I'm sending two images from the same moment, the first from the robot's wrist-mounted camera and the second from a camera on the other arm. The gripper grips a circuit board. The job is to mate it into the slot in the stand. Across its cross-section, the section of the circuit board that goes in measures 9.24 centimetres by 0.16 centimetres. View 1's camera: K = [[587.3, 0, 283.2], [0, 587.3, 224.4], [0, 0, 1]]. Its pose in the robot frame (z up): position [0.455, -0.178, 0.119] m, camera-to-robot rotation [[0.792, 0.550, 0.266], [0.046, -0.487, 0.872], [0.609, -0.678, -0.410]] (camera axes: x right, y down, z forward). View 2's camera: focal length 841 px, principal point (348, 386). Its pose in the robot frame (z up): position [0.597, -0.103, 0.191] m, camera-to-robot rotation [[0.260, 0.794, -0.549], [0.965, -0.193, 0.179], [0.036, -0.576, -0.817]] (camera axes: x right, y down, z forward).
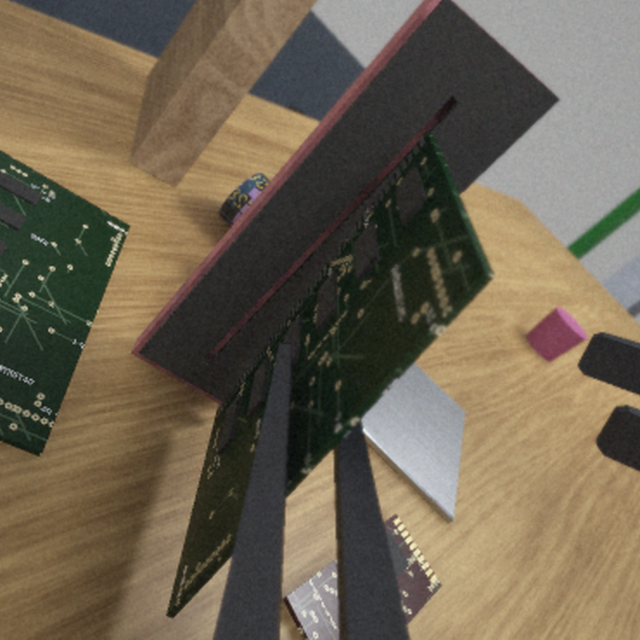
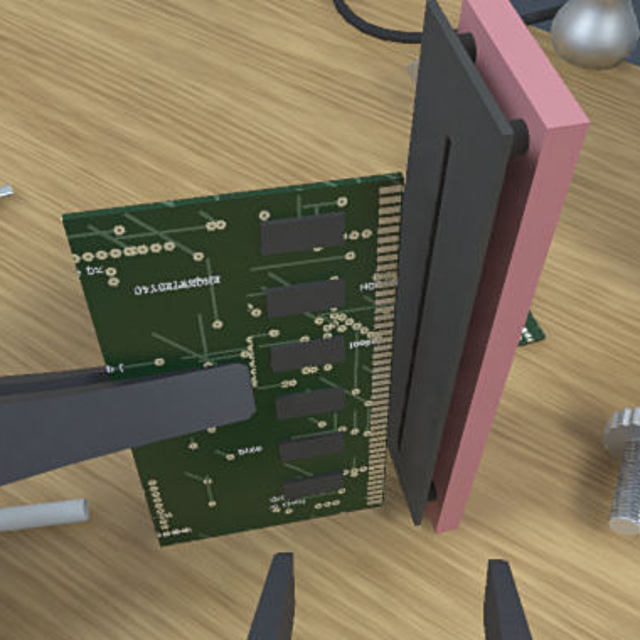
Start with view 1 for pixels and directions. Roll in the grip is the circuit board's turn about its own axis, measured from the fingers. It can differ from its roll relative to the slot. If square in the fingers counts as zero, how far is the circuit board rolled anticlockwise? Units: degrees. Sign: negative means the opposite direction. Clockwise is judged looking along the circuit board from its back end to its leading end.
-30
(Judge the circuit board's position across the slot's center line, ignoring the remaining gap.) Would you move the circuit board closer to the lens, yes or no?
Yes
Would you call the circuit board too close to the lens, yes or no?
No
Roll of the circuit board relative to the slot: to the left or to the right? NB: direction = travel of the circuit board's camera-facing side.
Left
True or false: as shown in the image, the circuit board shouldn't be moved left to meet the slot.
True
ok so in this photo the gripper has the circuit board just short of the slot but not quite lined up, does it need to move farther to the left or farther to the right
farther to the right
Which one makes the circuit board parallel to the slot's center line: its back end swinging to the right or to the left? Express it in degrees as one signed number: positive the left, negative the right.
-2
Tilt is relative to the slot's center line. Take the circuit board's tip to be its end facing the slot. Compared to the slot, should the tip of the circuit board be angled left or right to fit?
Left.
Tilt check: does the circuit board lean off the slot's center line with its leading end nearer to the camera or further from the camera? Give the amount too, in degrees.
1° further
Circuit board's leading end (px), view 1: (309, 291)
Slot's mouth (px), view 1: (313, 249)
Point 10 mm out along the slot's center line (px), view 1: (313, 272)
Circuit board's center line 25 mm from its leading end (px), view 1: (303, 362)
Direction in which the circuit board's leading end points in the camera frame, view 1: [0.08, -0.46, 0.88]
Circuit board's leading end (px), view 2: (390, 372)
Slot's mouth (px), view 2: (417, 329)
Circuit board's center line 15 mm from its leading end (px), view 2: (317, 384)
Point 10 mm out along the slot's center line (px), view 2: (368, 339)
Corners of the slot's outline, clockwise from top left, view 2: (444, 144), (448, 152), (399, 449), (397, 442)
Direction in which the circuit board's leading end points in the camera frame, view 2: [0.98, -0.16, 0.15]
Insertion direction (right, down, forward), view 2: [0.96, -0.19, 0.18]
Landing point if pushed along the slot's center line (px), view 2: (420, 366)
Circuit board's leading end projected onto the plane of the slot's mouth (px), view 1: (309, 276)
